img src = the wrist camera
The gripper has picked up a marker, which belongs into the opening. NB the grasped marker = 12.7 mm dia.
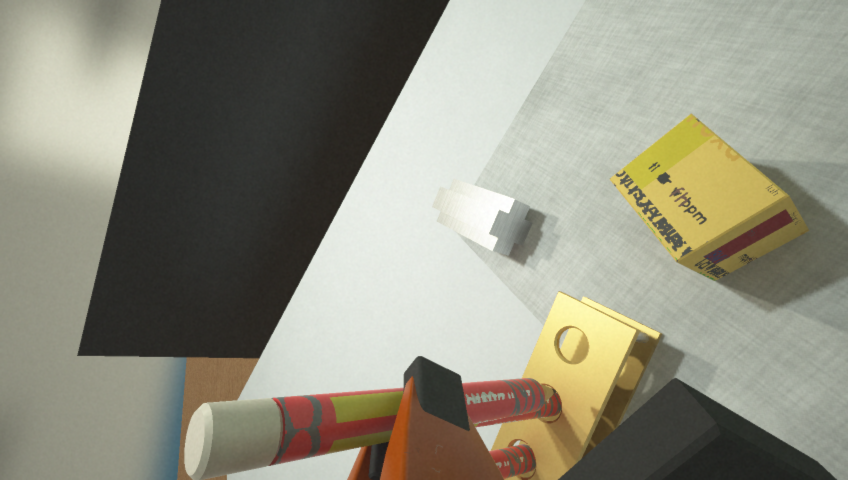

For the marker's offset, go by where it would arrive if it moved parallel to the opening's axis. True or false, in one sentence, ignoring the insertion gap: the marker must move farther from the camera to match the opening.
True, it must move farther from the camera.
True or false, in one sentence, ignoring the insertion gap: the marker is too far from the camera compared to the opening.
False, it is not too far from the camera.
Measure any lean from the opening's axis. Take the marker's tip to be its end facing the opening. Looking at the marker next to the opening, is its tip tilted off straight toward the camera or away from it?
Its tip is tilted off away from the camera.
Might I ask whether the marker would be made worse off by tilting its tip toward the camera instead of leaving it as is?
No
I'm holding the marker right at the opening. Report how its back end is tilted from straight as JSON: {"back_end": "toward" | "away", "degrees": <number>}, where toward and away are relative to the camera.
{"back_end": "toward", "degrees": 5.2}
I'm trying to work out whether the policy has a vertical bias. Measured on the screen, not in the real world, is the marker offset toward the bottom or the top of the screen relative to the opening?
Bottom
